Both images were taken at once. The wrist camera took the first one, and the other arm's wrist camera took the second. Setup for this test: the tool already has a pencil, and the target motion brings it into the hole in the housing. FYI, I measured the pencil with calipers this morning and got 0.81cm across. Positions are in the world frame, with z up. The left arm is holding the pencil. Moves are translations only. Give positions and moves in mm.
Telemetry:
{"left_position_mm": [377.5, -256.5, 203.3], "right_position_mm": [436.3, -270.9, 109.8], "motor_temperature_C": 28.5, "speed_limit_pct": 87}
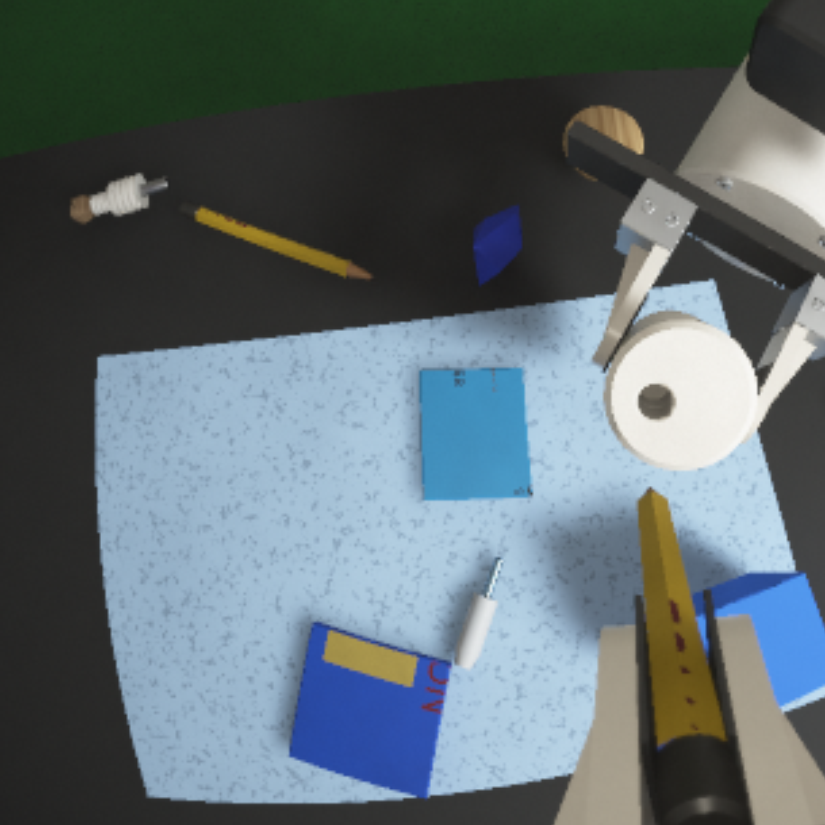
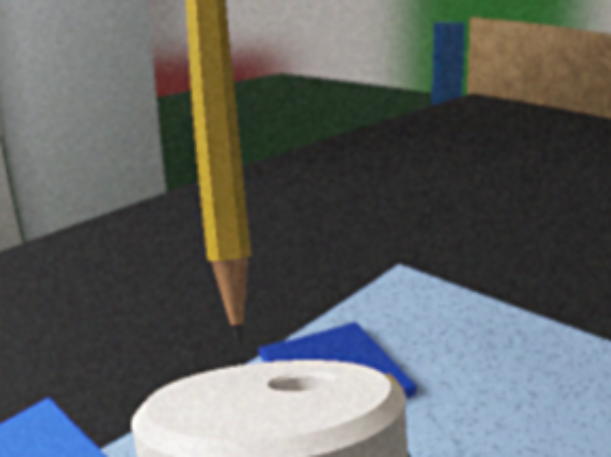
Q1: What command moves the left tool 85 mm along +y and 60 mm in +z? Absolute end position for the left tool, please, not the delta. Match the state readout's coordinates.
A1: [377.5, -171.5, 263.3]
